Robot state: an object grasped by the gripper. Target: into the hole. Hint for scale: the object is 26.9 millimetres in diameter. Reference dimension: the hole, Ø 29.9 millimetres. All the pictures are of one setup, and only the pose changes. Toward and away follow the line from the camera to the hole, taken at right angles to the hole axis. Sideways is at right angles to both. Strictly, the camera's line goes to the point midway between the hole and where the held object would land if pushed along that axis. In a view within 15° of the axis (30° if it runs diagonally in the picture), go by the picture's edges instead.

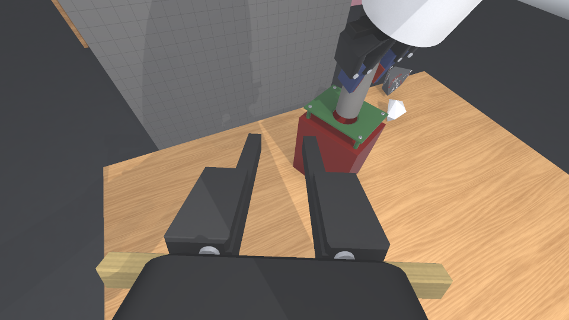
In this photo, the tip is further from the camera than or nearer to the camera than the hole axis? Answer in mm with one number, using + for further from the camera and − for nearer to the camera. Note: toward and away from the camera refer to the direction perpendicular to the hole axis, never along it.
0.0
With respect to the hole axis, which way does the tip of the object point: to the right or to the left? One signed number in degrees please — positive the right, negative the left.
0
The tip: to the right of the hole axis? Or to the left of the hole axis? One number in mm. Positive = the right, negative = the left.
0.4
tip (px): x=346, y=111

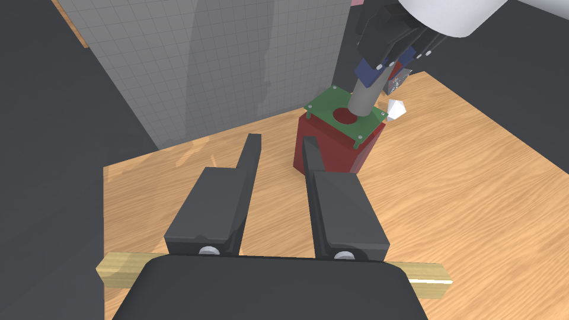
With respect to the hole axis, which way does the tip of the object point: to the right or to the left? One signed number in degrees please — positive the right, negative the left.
-2
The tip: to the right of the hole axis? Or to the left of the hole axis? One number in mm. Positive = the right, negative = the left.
12.0
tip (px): x=358, y=109

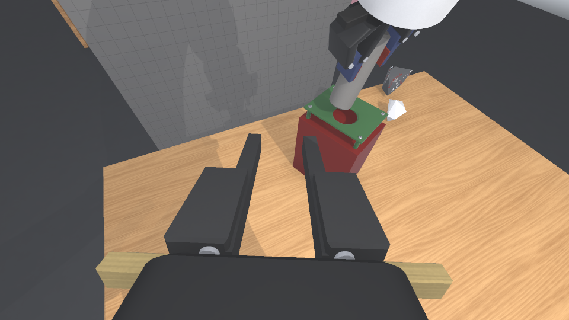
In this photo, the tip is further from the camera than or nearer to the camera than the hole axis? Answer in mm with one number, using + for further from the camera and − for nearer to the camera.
-4.8
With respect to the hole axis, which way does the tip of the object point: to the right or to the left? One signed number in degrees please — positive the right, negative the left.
-9
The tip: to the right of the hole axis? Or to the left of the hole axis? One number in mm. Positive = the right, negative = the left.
-10.2
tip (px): x=339, y=103

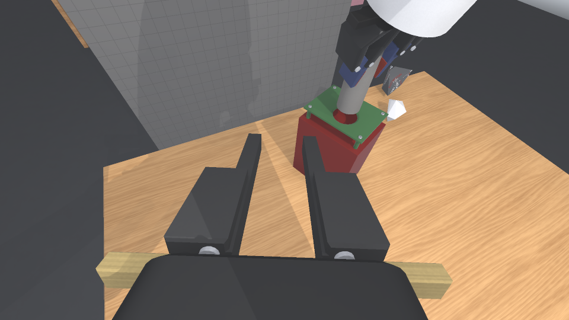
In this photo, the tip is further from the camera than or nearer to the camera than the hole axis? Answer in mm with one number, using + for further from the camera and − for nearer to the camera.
0.0
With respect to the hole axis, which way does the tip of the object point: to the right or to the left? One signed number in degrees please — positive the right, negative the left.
0
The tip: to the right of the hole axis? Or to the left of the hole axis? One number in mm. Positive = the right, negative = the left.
-0.1
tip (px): x=347, y=107

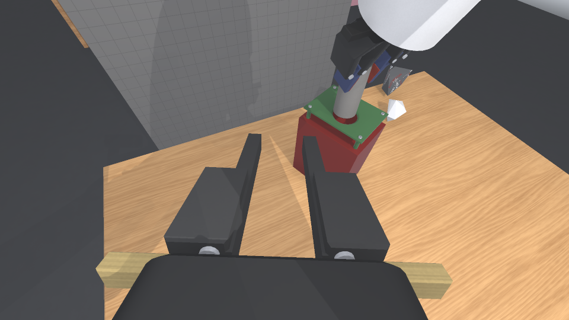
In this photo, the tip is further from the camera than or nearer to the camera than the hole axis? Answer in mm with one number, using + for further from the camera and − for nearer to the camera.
0.7
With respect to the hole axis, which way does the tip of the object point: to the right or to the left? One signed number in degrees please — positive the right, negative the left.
2
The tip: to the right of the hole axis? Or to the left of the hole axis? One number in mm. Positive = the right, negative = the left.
-2.4
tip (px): x=344, y=112

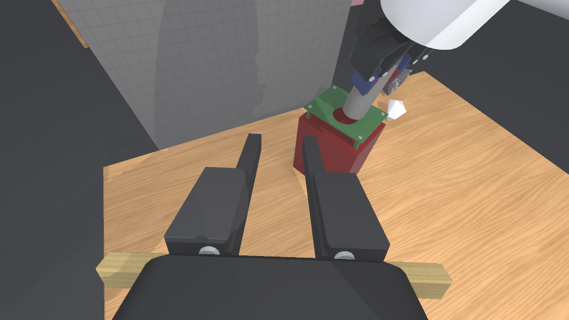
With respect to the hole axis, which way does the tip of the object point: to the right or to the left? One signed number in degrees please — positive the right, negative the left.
-8
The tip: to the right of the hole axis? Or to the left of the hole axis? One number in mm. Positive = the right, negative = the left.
7.3
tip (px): x=353, y=112

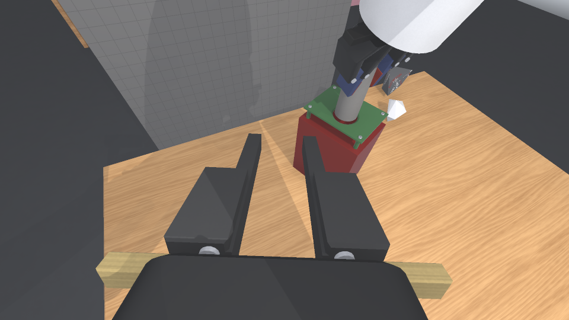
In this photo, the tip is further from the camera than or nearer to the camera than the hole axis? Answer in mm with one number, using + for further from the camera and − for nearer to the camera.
0.0
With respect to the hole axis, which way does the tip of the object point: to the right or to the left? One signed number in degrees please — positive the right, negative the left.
0
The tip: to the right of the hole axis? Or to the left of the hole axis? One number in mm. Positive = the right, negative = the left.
0.0
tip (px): x=345, y=114

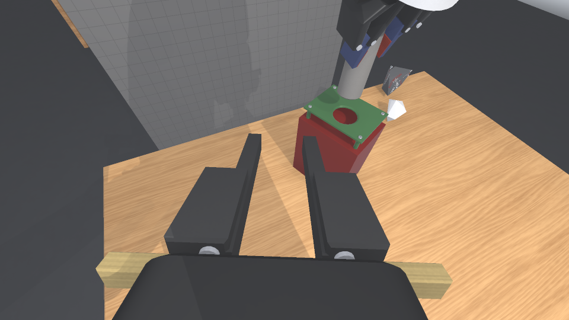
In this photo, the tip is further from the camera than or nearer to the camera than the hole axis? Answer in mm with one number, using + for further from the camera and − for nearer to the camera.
3.4
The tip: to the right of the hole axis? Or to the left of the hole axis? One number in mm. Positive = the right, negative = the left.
-4.2
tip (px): x=348, y=93
